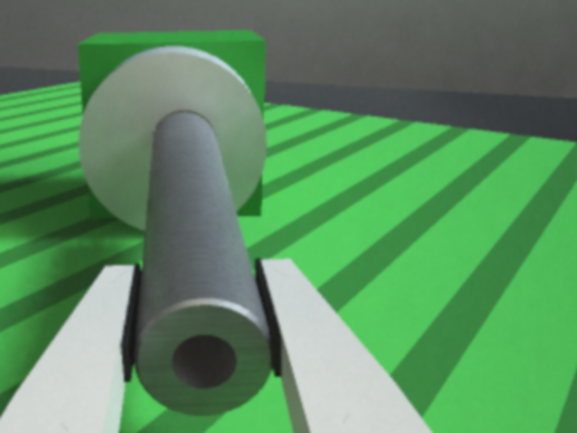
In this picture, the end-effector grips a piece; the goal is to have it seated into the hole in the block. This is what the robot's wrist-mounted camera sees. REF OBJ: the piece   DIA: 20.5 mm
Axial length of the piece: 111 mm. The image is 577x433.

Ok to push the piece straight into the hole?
Yes. It's lined up and straight, so slide it straight in.
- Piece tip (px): [184, 143]
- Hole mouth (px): [183, 141]
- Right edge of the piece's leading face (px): [216, 143]
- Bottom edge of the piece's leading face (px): [184, 173]
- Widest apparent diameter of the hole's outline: 64 px
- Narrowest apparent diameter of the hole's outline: 61 px
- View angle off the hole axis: 15 degrees
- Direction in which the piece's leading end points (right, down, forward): [-0.01, -0.33, 0.94]
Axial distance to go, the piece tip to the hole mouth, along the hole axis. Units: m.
Hard to tell from nearly end-on: roughly 0.0000 to 0.0110 m. A look from the side would settle it.
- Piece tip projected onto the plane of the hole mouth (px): [184, 140]
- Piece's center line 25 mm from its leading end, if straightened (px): [184, 166]
